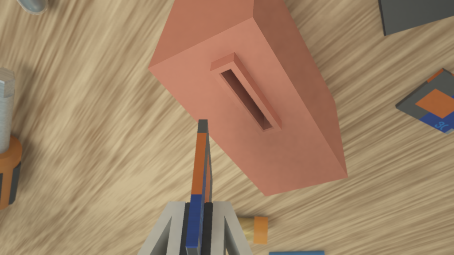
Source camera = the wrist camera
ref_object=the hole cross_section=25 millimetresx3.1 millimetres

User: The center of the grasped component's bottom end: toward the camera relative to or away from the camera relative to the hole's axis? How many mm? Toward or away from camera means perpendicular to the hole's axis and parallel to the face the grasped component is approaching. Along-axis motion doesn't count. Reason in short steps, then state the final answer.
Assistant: Leading end at (206, 152), hole at (248, 103)
Gap along the axis ≈ 17.1 mm
Pushed straight in, it lands at (214, 106)
Its miss has a component of 7.8 px away from the camera
Scale that way ≈ 2.49 px/mm
Offset = 7.8 / 2.49 = 3.1 mm
Answer: Away, 3.1 mm

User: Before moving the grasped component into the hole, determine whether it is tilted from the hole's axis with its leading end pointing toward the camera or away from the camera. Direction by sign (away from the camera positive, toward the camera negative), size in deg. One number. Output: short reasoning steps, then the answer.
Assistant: If it were straight, the grasped component would be seen about 52° from end-on
It's seen about 49° from end-on
Its tail end leans 52 - 49 = 3° toward the camera, so its leading end points away from the camera
Answer: +3

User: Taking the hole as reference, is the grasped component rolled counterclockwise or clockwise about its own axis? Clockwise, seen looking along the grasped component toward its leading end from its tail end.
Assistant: Clockwise

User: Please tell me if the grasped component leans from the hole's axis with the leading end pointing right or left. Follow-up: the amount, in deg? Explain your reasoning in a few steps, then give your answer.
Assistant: Leading end at (206, 152)
20 mm back along its center line: (201, 221)
If it were straight, that would be at (194, 223)
The difference has a component of 6.9 px right
At about 4.56 px/mm, that's 6.9 / 4.56 = 1.5 mm
Its tail end leans asin(1.5 / 20) = 4° that way, so its leading end points left
Answer: Left, 4°
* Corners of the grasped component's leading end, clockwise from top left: (198, 118), (207, 118), (212, 180), (205, 180)
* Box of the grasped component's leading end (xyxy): [198, 118, 212, 180]
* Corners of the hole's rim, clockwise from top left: (220, 74), (230, 69), (272, 128), (263, 131)
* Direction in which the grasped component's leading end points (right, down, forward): [0.01, -0.70, 0.71]
